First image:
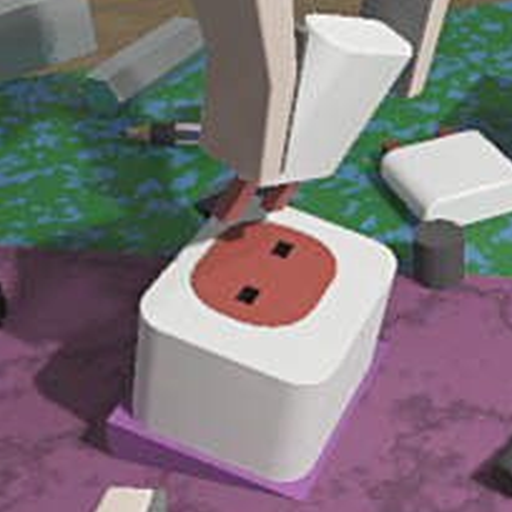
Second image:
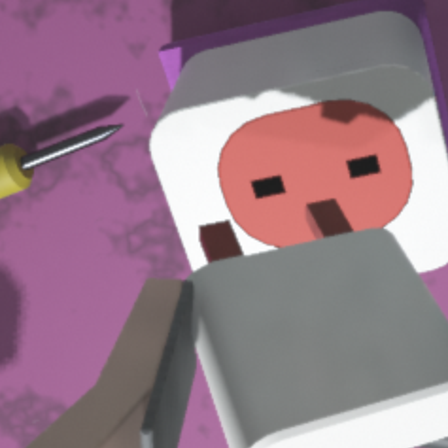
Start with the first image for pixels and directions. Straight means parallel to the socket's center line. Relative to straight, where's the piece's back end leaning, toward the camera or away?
It's leaning away from the camera.
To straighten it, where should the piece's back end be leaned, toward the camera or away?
It should be leaned toward the camera.
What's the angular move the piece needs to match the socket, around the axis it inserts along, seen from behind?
15 degrees counterclockwise
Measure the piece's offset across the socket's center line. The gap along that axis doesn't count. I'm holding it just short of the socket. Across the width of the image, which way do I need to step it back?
To the right.
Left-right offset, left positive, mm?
7 mm
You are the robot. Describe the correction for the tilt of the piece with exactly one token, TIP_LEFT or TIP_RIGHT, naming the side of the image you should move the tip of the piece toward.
TIP_RIGHT
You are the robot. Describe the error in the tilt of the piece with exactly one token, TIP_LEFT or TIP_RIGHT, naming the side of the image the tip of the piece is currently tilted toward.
TIP_LEFT
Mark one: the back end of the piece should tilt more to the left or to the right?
left
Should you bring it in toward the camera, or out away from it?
Out away from it
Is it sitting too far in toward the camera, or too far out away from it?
Too far in toward the camera
